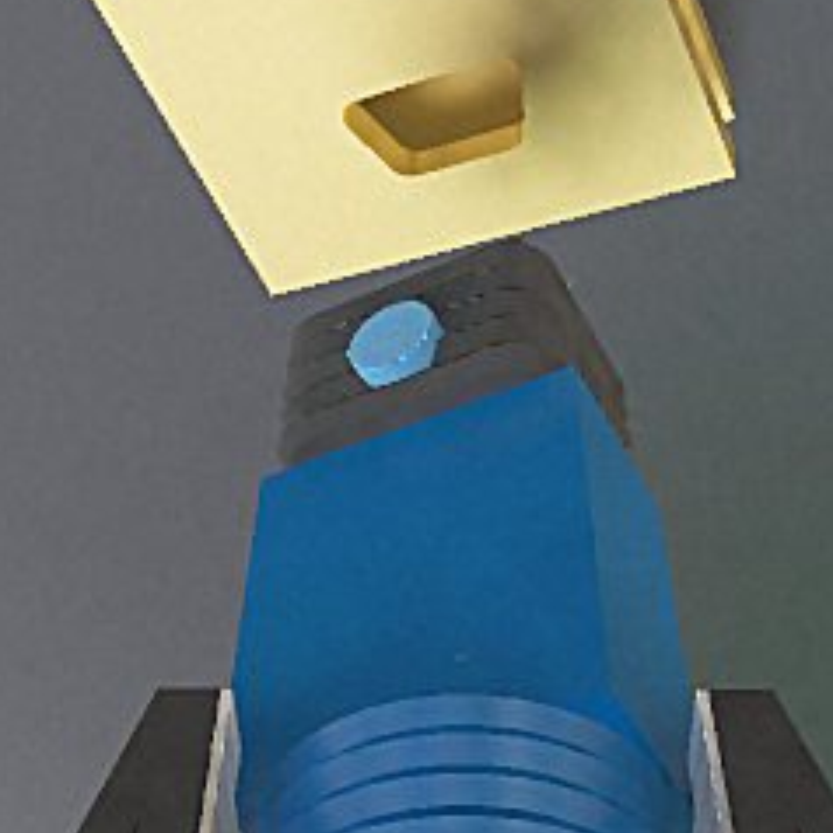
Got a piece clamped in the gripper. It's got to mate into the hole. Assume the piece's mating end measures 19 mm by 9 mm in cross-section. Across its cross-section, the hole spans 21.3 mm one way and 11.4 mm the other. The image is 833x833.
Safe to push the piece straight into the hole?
Not yet. Swing the piece's tail end 8 degrees to the left and 3 degrees further from the camera, pivoting on its tip. Twist it 3 degrees clockwise, as seen from its tail end. Move the piece 6.3 mm to the left and 8.6 mm nearer to the camera. Then push it straight in.
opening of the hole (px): (442, 122)
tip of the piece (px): (458, 295)
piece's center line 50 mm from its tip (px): (463, 719)
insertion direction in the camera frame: [0.18, -0.56, 0.81]
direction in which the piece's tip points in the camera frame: [0.03, -0.55, 0.83]
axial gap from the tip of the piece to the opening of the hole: 17.7 mm
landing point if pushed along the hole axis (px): (481, 197)
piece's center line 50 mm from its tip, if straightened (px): (360, 717)
